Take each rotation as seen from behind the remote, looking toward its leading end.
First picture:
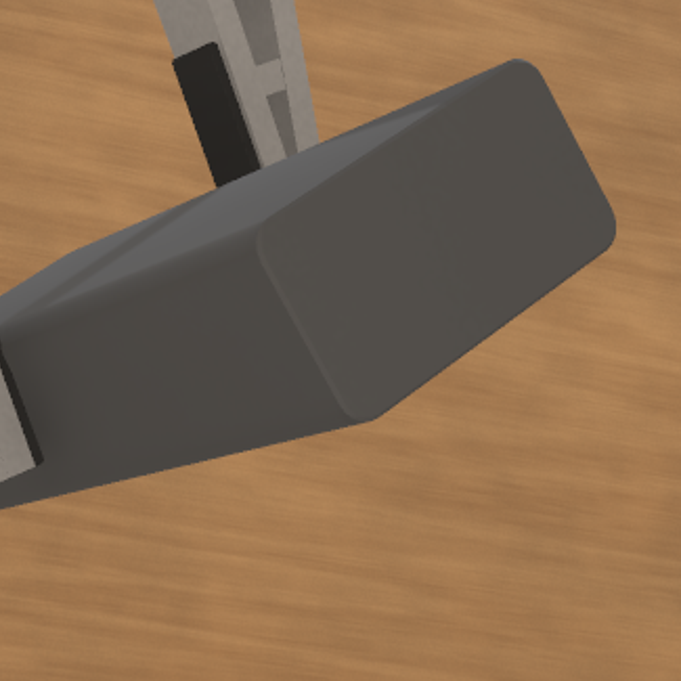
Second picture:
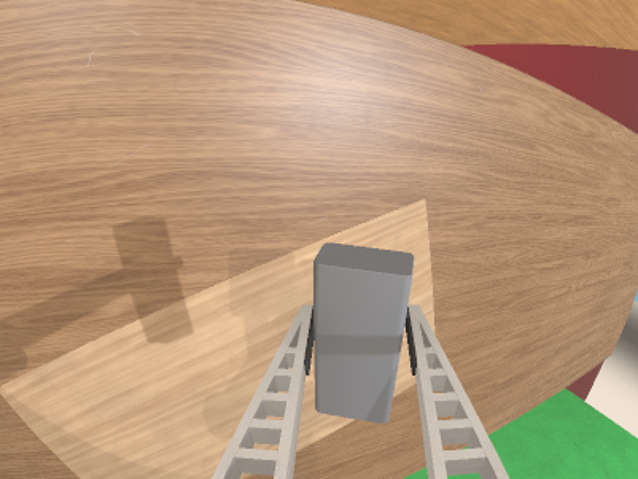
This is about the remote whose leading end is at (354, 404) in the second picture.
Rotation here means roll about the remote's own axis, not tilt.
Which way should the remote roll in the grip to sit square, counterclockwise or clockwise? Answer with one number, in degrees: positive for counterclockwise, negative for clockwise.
+9

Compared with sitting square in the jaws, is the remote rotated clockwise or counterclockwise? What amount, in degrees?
9° clockwise

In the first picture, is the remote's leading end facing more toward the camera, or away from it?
Toward
